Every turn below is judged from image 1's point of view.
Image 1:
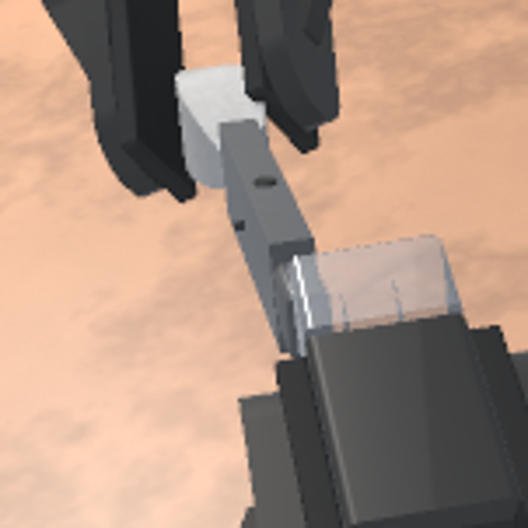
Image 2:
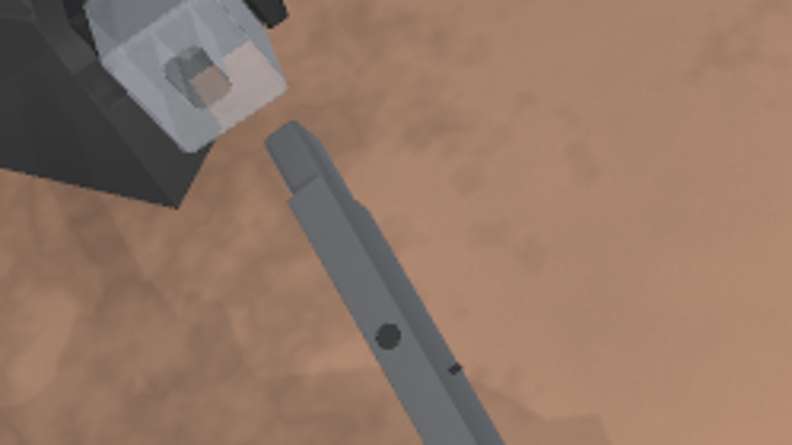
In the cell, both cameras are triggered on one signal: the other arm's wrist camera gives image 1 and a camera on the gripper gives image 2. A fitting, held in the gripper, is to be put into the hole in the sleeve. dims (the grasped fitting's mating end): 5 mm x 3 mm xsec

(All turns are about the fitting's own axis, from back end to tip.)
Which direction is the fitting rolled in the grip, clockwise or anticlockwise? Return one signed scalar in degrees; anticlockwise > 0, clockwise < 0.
-22
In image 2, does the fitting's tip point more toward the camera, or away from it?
away
